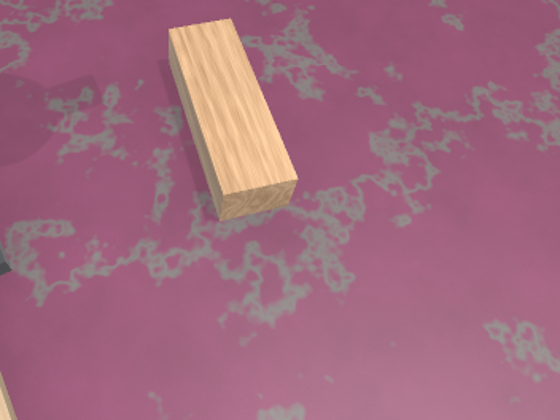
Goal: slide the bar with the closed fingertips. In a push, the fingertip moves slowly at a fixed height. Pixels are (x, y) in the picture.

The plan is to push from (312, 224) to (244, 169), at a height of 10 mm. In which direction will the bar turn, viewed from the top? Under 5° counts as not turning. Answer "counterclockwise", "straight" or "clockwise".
clockwise
